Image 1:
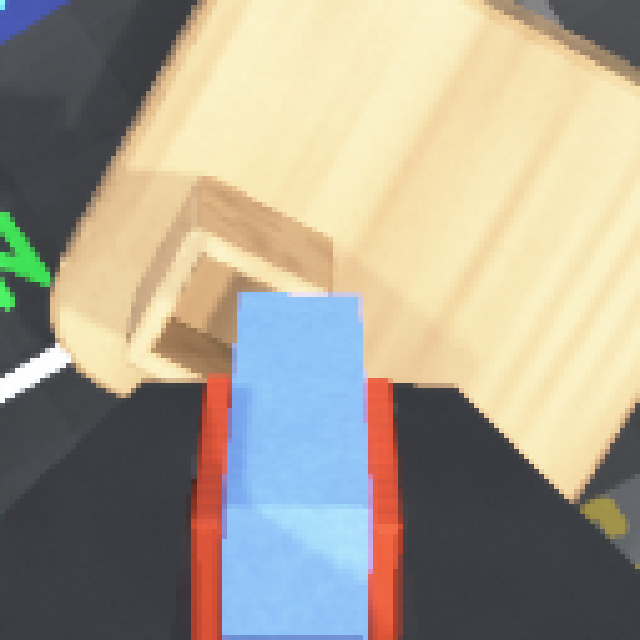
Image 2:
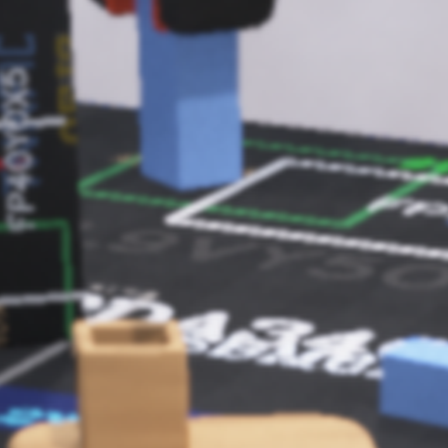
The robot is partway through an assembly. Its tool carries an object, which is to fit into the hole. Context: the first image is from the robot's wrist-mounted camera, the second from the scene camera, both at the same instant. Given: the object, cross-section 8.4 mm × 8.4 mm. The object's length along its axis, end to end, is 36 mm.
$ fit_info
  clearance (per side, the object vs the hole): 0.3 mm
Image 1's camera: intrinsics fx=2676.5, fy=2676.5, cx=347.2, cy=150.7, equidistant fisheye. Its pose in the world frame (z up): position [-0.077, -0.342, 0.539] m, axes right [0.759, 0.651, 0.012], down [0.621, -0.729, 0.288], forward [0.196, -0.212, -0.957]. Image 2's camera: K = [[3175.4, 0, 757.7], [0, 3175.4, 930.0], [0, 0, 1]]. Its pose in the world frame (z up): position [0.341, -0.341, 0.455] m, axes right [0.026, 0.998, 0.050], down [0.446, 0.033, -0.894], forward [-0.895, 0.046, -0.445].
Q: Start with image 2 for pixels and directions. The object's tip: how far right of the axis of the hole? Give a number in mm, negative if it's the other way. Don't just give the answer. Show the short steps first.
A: Leading end at (192, 177), hole at (129, 334)
Gap along the axis ≈ 19.3 mm
Pushed straight in, it lands at (196, 338)
Its miss has a component of 67.4 px right
Scale that way ≈ 8.45 px/mm
Offset = 67.4 / 8.45 = 8.0 mm
Answer: 8.0

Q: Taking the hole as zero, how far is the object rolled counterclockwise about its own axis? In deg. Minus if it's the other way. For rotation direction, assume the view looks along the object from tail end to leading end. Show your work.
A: Across its leading end, its midline runs from (161, 181) to (222, 173)
Matched to the hole, that would run from (155, 177) to (228, 177)
So it's rolled about 27° counterclockwise
Answer: 27

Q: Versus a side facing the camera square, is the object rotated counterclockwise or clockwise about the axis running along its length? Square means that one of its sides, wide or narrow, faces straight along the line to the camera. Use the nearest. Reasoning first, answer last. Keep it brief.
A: Across its leading end, its midline runs from (161, 181) to (222, 173)
Square to the camera, that would run from (155, 177) to (228, 177)
So it's rolled about 32° counterclockwise
Answer: counterclockwise

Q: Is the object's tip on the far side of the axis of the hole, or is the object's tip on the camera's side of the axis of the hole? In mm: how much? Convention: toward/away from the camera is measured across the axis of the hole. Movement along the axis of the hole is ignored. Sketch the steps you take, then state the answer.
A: Image 2: leading end at (192, 177), hole at (129, 334)
Image 1: leading end at (299, 350), hole at (228, 331)
Let g be the gap along the axis, d the offset away from image 2's camera, and s the offset to the right in image 2
s ≈ 8.0 mm
In image 2 it looks 18.1 mm out along the axis: 0.96 g + 0.28 d = 18.1
In image 1 it looks 5.0 mm across the axis (right is positive): -0.89 d + 0.45 s = 5.0
Solving: g = 19.3 mm, d = -1.6 mm
Answer: camera's side, 1.6 mm
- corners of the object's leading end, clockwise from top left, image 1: (239, 292), (360, 294), (357, 406), (238, 404)
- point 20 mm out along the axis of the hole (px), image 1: (219, 431)
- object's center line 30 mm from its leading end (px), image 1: (296, 530)
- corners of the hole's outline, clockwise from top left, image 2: (89, 324), (164, 323), (169, 344), (93, 345)
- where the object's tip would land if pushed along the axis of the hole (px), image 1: (300, 259)
